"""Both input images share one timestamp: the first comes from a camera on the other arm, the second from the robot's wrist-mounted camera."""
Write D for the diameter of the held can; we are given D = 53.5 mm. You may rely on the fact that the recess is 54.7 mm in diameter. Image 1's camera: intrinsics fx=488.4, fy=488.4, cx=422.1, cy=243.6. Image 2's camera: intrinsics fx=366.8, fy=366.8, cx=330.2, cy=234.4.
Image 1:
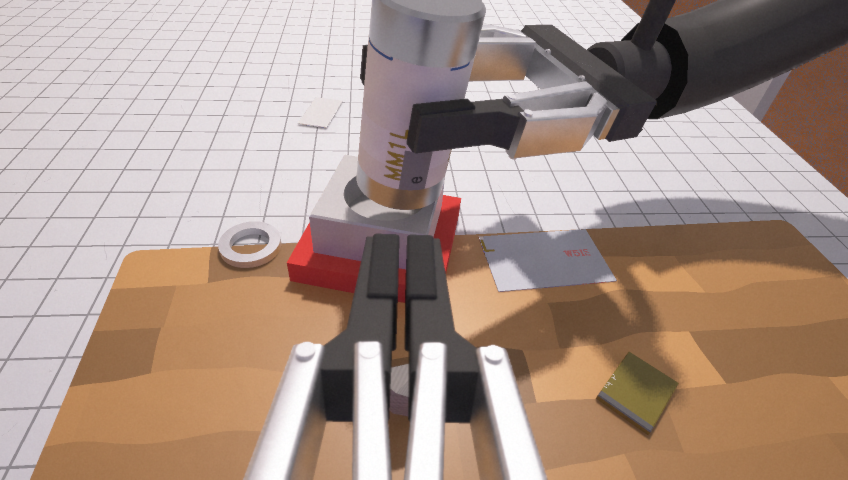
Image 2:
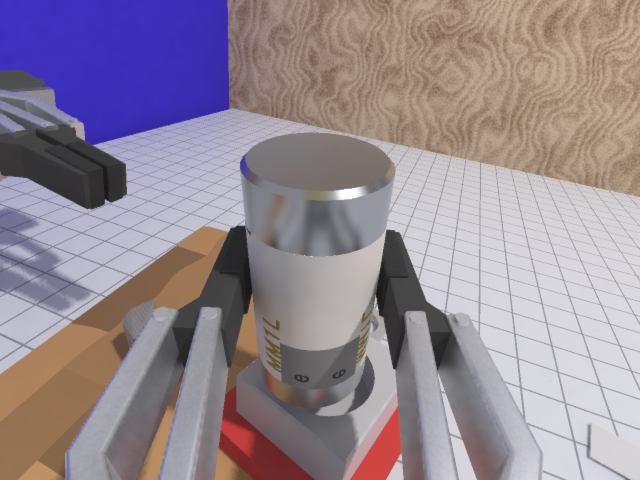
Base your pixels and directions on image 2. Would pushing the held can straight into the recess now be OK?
No. Swing the held can's top 3.8° right and 4.9° farther from the camera, pivoting on its lower end. Shift the held can 7.7 mm right and 6.1 mm farther from the camera. Then guide it straight in.
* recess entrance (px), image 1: [386, 193]
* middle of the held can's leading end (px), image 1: [399, 183]
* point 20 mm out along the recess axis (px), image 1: [386, 167]
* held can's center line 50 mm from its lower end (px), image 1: [411, 112]
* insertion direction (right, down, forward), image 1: [-0.06, 0.72, 0.69]
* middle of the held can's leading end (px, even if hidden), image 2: [312, 361]
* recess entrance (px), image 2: [325, 369]
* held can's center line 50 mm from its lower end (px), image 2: [314, 290]
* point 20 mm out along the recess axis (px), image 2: [329, 344]
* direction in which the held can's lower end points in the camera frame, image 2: [-0.05, 0.82, 0.57]
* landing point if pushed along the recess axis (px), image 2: [310, 376]
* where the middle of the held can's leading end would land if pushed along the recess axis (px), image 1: [398, 198]

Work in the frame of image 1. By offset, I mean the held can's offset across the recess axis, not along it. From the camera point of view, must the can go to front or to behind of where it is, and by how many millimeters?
To behind, 5.5 mm

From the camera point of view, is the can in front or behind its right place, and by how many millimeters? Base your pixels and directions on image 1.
In front, 5.5 mm
